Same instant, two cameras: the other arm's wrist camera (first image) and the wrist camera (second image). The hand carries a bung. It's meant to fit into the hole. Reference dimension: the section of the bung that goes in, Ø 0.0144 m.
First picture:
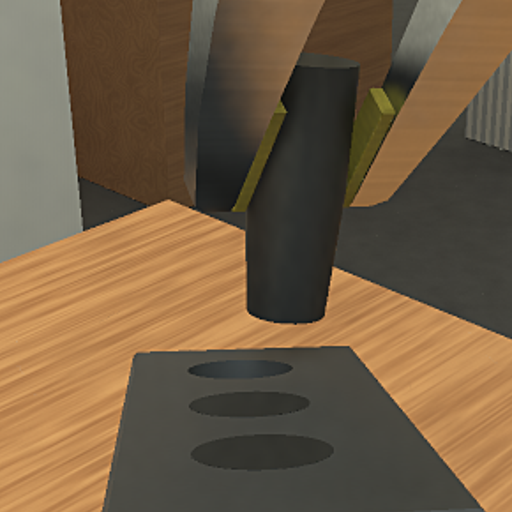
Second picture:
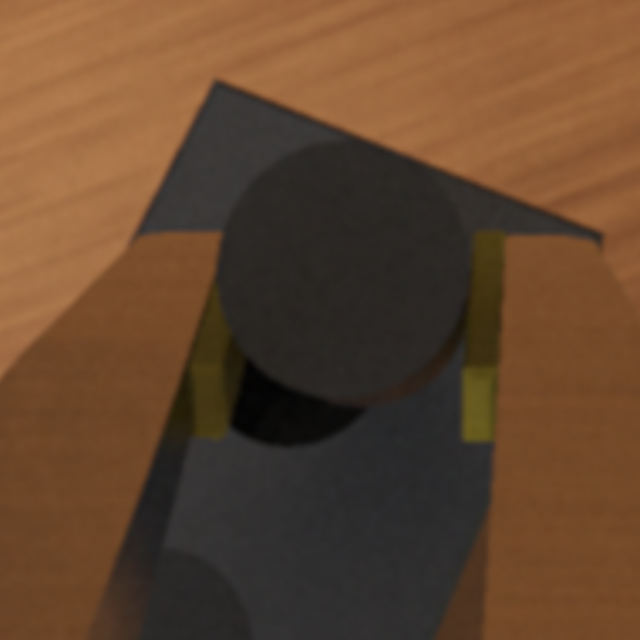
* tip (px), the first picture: [285, 311]
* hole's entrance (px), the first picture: [240, 369]
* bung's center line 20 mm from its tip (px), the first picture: [296, 178]
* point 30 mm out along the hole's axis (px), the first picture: [236, 161]
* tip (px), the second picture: [382, 321]
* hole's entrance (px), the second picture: [292, 348]
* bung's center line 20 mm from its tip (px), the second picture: [363, 294]
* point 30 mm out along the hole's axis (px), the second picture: [253, 221]
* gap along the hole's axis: 7.9 mm
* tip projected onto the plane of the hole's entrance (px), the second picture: [388, 351]
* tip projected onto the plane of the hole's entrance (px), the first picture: [286, 364]

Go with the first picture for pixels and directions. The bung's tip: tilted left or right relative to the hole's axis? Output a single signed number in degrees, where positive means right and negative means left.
-5

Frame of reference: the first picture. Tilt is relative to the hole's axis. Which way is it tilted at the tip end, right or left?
left

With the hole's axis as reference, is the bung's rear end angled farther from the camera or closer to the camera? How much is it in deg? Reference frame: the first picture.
11 degrees closer

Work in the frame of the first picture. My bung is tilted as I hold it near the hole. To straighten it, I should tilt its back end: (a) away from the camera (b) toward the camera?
a

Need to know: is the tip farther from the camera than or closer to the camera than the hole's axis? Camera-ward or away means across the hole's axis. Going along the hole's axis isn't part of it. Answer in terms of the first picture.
farther

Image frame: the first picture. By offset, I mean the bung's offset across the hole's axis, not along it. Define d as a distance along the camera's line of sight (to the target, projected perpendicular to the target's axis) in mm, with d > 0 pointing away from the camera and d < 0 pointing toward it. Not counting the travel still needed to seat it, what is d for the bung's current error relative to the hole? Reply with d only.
3.1
